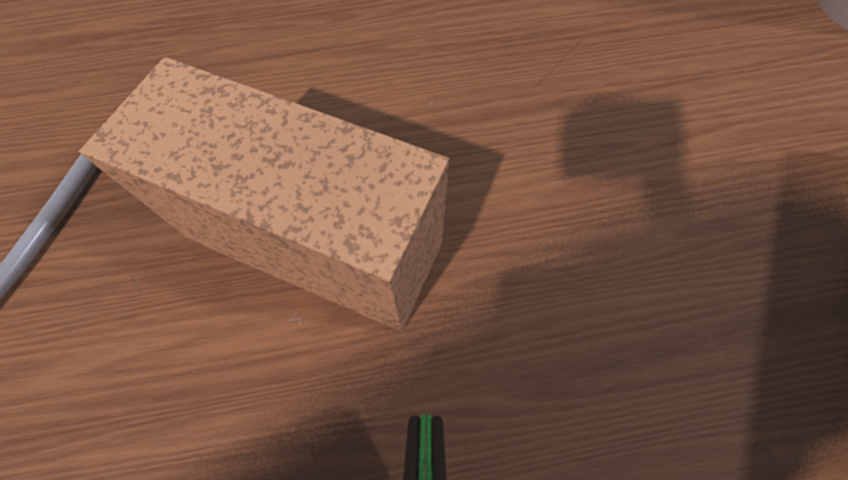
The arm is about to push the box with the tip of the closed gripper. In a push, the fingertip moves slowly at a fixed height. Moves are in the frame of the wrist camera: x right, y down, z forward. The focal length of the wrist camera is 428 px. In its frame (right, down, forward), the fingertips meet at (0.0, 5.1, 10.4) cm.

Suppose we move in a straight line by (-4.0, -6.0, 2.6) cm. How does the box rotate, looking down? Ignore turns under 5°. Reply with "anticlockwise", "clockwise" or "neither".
anticlockwise

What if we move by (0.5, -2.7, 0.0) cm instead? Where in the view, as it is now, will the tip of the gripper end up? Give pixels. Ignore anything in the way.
(447, 338)

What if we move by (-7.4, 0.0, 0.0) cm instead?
(120, 451)
